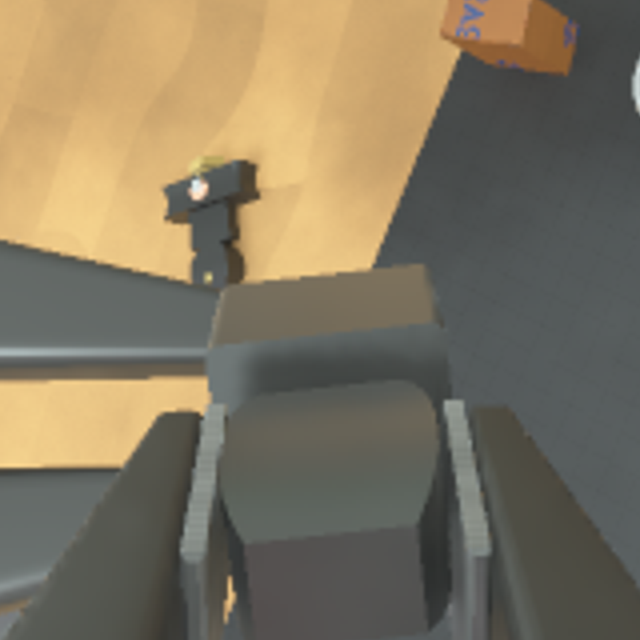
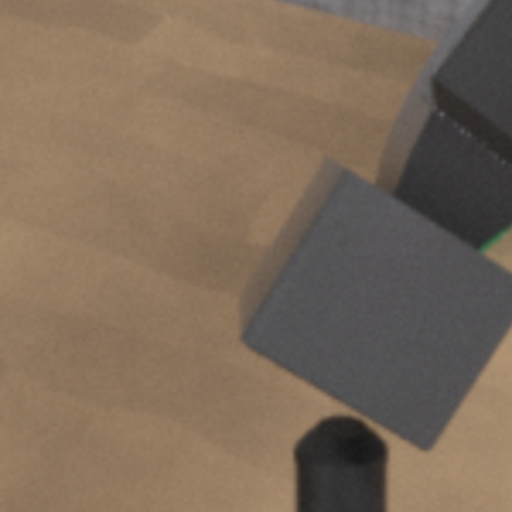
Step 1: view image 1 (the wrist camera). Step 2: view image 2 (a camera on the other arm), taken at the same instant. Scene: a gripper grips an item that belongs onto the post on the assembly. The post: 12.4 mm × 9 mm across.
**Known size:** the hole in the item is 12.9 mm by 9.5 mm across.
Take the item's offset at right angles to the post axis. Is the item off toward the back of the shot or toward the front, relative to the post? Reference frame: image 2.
Toward the back
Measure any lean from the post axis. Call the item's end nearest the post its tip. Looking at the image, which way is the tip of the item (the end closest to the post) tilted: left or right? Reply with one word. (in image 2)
left
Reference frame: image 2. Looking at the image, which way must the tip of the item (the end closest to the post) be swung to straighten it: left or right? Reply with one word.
right
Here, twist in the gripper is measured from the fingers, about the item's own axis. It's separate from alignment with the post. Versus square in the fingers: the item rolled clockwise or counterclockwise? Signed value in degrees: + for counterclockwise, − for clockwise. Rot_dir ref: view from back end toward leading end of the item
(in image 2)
6
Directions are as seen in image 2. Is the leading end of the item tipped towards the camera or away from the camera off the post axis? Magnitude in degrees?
towards, 2°
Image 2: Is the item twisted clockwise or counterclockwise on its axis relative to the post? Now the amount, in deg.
counterclockwise, 6°
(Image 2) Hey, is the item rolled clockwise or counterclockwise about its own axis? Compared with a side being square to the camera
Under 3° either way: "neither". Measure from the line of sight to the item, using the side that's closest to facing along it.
counterclockwise
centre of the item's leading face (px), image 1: [334, 359]
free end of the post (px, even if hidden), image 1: [328, 380]
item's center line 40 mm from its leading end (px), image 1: [336, 565]
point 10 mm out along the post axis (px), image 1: [324, 366]
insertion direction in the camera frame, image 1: [0.02, 0.42, 0.91]
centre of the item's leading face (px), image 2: [326, 368]
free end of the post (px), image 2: [341, 426]
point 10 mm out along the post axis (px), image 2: [341, 322]
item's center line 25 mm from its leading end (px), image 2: [468, 144]
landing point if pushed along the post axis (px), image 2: [326, 423]
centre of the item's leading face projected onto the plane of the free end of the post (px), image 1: [336, 367]
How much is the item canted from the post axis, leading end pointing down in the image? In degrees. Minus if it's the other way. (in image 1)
-32
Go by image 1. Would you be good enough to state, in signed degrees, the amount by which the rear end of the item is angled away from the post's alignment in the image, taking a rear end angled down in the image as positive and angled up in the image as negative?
+32°
